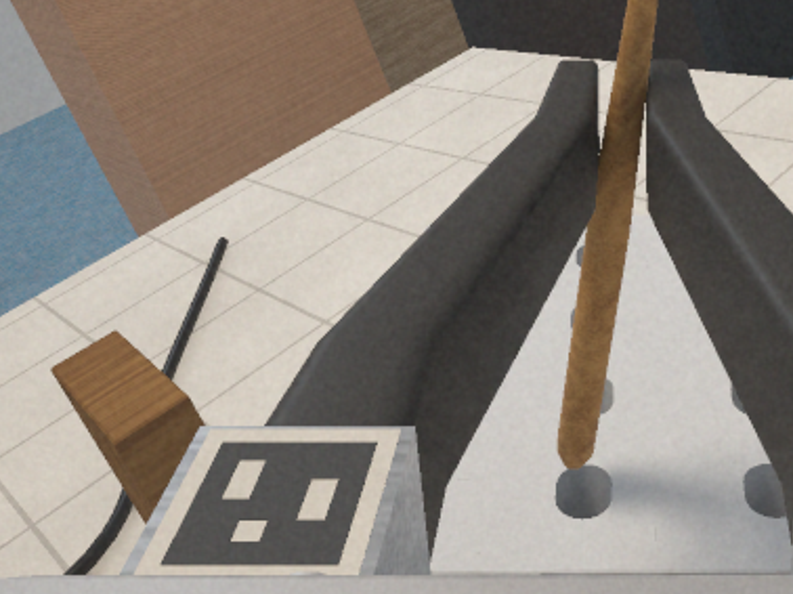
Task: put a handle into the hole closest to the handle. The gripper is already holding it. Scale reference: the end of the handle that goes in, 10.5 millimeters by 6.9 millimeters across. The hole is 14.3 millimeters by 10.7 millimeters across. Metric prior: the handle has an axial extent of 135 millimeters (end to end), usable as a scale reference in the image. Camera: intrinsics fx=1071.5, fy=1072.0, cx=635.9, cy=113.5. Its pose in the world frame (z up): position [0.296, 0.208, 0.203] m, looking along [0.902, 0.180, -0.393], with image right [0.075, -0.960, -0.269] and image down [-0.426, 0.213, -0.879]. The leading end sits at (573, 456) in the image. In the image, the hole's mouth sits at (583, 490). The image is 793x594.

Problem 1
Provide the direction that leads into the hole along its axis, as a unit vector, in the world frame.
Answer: [-0.02, 0.27, -0.96]

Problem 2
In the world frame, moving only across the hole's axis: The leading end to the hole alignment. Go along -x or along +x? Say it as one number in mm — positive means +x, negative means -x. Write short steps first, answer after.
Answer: Move right ≈ 1.8 mm, along [0.14, -0.95, -0.27]
Move farther from the camera ≈ -0.8 mm, along [0.99, 0.14, 0.02]
x: 1.8 × 0.14 + -0.8 × 0.99 = -0.5 mm
So: -0.5

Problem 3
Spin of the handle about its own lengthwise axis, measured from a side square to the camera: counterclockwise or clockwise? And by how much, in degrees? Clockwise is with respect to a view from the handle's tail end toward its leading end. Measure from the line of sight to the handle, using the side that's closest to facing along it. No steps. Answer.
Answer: 3 deg counterclockwise

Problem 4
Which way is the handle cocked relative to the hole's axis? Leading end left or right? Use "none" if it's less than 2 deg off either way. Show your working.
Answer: Leading end at (573, 456)
50 mm back along its center line: (605, 245)
If it were straight, that would be at (566, 224)
The difference has a component of 38.1 px right
At about 5.99 px/mm, that's 38.1 / 5.99 = 6.4 mm
Its tail end leans asin(6.4 / 50) = 7° that way, so its leading end points left
So: Left

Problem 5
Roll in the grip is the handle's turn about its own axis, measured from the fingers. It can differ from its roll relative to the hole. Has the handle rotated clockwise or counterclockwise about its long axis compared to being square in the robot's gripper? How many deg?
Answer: 0 deg

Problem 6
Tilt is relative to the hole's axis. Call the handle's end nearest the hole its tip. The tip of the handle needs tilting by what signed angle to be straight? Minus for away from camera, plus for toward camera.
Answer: +7°

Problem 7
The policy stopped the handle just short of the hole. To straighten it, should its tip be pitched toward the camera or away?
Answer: Its tip should be pitched toward the camera.

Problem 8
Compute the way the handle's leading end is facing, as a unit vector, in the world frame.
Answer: [0.08, 0.40, -0.91]

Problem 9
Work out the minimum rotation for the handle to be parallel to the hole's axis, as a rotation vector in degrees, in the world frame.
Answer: [-8, 6, 2]
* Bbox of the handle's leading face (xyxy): [562, 443, 584, 469]
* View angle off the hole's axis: 47 deg
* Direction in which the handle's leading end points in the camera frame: [-0.14, 0.85, 0.50]
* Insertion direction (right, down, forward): [0.00, 0.91, 0.41]
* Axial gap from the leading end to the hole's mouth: 7.8 mm
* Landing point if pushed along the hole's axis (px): (574, 488)
